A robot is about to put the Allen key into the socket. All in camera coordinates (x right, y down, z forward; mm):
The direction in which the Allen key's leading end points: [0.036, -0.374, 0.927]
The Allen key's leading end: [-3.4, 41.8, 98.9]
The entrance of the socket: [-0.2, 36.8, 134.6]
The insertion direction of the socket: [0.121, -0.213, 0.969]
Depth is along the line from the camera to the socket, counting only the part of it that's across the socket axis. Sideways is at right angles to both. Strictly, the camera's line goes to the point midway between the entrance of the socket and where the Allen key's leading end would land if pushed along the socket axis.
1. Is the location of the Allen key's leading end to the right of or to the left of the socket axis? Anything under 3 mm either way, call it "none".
none
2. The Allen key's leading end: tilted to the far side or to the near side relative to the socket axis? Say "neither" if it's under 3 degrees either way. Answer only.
Near side
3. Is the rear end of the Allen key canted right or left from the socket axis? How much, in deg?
Right, 7 degrees
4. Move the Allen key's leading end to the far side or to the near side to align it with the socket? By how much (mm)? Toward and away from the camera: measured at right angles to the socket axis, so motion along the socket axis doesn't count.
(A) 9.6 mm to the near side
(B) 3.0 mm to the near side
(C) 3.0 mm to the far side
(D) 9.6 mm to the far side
C
